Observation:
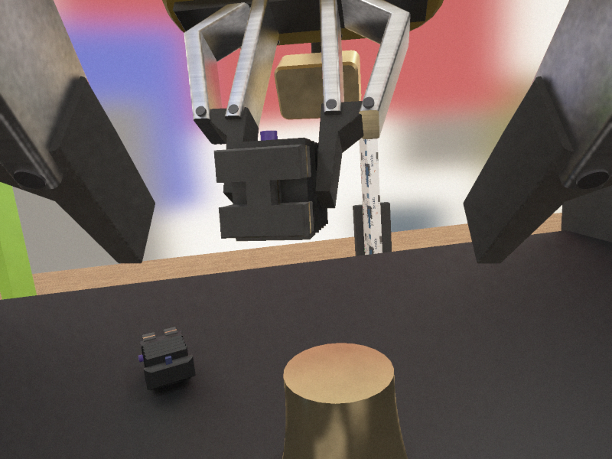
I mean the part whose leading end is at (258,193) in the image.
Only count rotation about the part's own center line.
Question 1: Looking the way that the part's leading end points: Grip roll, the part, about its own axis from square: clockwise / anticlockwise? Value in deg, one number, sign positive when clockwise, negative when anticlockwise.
2
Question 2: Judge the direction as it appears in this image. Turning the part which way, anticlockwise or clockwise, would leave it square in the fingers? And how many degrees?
Clockwise, 2°
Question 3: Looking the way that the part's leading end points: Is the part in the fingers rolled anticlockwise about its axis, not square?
No
